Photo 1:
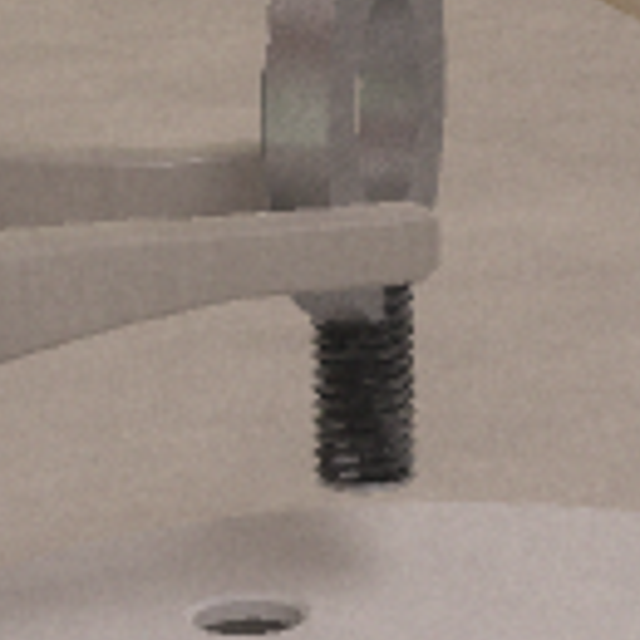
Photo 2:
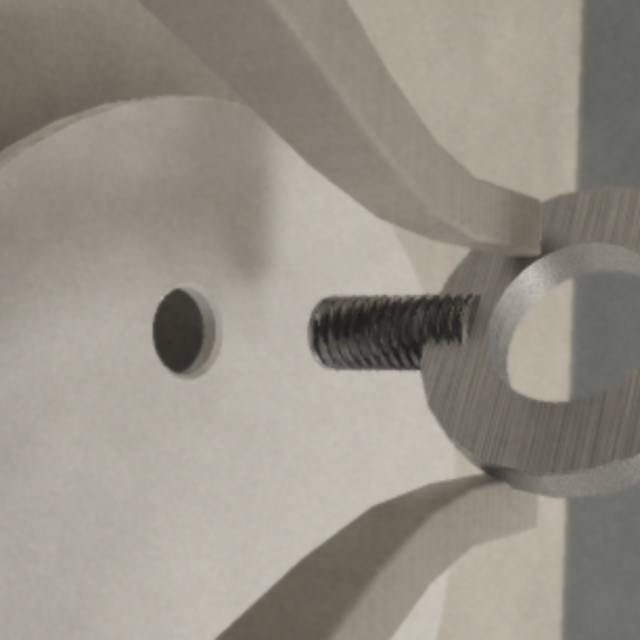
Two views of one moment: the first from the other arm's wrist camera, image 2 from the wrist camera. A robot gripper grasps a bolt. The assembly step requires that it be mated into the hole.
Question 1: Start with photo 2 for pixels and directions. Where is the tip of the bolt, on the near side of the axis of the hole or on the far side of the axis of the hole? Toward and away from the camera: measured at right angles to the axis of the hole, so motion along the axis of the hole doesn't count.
far side

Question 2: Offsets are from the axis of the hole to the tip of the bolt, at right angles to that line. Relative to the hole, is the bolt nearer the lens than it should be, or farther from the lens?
Farther

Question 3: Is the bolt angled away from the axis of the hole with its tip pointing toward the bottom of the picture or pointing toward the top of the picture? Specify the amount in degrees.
0.0°

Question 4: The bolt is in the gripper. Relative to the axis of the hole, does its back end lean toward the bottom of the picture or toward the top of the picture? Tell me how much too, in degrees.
0.0°

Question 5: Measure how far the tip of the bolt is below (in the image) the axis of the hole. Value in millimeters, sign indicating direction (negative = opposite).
+0.3
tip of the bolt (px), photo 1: [365, 479]
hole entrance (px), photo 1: [247, 613]
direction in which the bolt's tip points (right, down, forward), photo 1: [0.05, 0.94, 0.34]
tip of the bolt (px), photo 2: [328, 333]
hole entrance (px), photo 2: [189, 330]
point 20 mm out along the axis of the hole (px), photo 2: [321, 330]
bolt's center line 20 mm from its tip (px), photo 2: [462, 332]
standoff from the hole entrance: 12.5 mm
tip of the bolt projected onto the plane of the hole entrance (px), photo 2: [252, 333]
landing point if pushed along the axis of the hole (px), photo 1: [367, 601]

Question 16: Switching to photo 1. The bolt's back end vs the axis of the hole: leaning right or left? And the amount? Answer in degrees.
0.0°
